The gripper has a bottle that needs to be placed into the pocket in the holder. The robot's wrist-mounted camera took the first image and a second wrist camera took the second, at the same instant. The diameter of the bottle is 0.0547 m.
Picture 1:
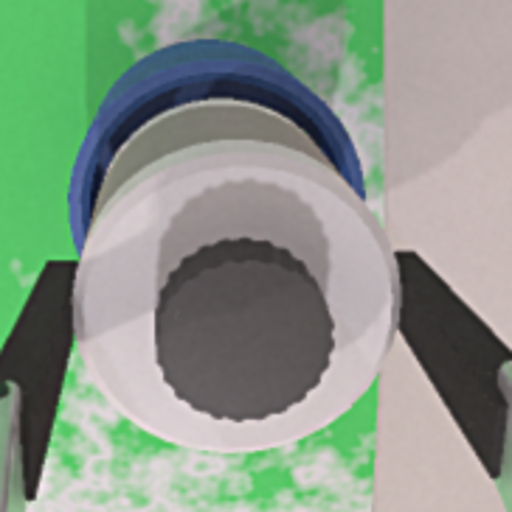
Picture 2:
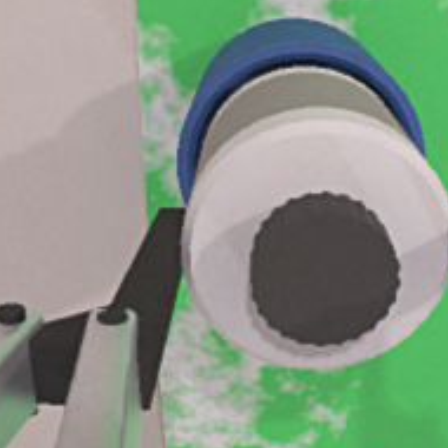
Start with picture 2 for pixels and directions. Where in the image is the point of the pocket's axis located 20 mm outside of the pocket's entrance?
(306, 188)

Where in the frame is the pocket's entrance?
(302, 165)

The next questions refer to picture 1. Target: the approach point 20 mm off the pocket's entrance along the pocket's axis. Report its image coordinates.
(223, 231)

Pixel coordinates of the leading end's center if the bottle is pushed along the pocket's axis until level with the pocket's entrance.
(217, 212)

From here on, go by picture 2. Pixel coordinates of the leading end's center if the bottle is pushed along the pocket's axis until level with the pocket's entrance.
(302, 161)

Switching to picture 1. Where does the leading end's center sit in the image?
(218, 215)

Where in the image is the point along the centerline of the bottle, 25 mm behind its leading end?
(224, 246)

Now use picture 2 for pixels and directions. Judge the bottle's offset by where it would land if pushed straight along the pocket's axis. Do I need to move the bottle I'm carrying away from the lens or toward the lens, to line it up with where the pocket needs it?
I need to move it away from the lens.

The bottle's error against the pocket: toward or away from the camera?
Toward

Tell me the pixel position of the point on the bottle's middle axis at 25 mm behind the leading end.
(308, 193)

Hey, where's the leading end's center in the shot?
(302, 164)

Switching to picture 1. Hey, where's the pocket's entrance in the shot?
(217, 207)

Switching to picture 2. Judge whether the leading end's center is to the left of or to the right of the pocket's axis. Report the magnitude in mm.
0.3 mm right
